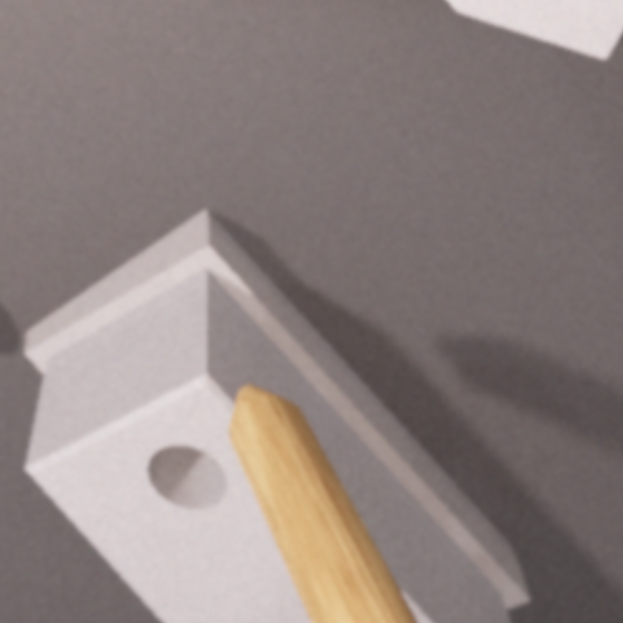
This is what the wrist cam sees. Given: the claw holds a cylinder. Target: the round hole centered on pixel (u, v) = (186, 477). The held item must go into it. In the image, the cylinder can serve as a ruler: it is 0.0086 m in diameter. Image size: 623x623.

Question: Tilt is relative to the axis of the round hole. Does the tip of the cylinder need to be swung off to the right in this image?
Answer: Yes.

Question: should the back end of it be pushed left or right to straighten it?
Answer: left

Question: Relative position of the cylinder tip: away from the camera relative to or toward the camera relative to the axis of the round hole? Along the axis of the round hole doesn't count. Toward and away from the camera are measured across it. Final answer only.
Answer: toward
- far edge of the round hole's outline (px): (187, 508)
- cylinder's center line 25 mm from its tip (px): (349, 595)
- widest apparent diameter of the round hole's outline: 84 px
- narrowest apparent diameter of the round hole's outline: 61 px
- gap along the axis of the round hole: 1.9 mm
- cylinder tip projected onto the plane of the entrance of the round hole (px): (249, 382)
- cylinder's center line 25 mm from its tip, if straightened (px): (259, 584)
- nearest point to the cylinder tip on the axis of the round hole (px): (186, 489)
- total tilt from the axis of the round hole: 18.2°
